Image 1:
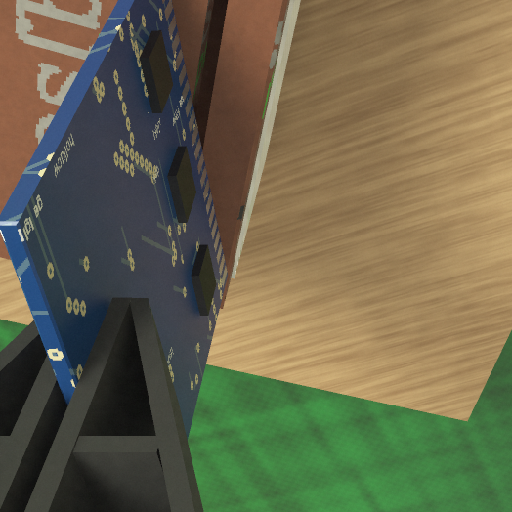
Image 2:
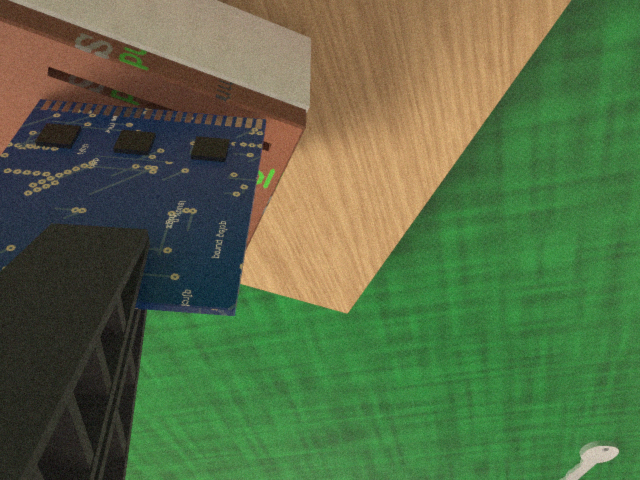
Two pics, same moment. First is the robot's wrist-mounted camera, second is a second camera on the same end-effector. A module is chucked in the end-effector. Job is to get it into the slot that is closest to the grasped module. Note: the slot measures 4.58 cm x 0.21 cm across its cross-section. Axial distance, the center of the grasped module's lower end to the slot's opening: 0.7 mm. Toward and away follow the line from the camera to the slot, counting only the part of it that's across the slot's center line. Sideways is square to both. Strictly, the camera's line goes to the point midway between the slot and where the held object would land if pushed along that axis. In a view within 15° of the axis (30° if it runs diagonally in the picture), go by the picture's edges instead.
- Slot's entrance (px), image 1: (195, 139)
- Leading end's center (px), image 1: (192, 130)
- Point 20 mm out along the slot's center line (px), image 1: (160, 237)
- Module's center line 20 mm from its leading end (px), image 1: (160, 224)
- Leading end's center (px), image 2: (154, 112)
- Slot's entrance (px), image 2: (164, 111)
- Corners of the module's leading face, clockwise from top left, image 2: (42, 98), (264, 118), (264, 125), (44, 105)
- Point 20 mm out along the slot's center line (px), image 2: (144, 171)
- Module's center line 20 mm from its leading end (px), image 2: (130, 170)
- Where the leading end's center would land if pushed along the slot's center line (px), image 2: (155, 110)
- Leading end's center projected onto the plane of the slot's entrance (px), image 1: (193, 127)
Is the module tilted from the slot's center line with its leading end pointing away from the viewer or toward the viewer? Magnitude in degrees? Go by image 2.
1° away
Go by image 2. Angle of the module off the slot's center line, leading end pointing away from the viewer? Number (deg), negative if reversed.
1
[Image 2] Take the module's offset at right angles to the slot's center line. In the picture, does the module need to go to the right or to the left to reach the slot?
It needs to go to the right.
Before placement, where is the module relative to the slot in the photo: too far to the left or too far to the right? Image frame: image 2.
It's too far to the left.
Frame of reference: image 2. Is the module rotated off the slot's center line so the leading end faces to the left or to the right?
Right
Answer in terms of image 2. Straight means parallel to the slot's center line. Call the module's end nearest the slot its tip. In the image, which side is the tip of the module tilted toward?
Right
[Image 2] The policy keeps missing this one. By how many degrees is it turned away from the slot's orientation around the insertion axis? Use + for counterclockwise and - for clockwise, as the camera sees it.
18°
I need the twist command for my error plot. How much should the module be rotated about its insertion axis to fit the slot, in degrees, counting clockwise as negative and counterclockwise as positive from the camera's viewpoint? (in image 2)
-18°
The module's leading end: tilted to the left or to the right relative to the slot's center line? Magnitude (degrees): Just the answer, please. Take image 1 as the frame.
1° left
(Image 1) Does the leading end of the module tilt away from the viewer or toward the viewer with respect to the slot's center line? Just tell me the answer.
Away
